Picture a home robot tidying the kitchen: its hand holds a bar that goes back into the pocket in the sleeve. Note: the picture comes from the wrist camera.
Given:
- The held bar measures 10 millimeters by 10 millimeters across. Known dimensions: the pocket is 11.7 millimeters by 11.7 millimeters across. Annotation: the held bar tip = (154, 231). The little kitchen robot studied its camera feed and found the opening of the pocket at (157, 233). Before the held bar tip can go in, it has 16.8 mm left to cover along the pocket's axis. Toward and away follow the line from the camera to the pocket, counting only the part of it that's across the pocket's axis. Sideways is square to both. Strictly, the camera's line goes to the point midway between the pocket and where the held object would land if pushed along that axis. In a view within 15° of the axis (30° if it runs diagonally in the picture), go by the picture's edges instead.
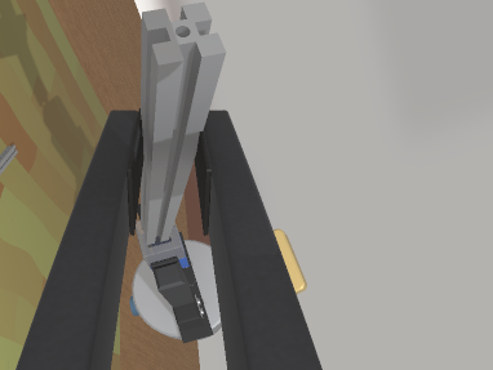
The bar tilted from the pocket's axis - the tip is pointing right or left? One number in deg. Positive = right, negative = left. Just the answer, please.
-7

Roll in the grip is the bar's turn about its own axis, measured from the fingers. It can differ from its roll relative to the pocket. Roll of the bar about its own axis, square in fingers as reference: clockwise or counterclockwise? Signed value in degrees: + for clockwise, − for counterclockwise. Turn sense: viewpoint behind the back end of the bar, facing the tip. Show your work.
Across its tip, its midline runs from (143, 234) to (165, 229)
Square in the fingers, that would run from (143, 231) to (166, 232)
So it's rolled about 15° counterclockwise
Final answer: -15

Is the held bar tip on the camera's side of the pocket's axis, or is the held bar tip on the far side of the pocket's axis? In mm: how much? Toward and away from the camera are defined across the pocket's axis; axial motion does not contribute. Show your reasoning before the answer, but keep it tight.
Tip at (154, 231), pocket at (157, 233)
Gap along the axis ≈ 16.8 mm
Pushed straight in, it lands at (160, 242)
Its miss has a component of 9.4 px towards the camera
Scale that way ≈ 1.94 px/mm
Offset = 9.4 / 1.94 = 4.8 mm
Final answer: 4.8 mm to the camera's side

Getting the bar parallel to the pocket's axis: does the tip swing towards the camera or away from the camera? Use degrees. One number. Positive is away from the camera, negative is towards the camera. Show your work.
Tip at (154, 231)
50 mm back along its center line: (159, 201)
If it were straight, that would be at (131, 186)
The difference has a component of 24.0 px towards the camera
At about 2.69 px/mm, that's 24.0 / 2.69 = 8.9 mm
Its back end leans asin(8.9 / 50) = 10° that way, so its tip points away from the camera
Final answer: -10

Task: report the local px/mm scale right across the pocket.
2.1

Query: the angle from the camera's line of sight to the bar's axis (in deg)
12

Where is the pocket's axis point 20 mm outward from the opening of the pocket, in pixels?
(150, 220)

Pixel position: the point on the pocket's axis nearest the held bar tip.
(151, 222)
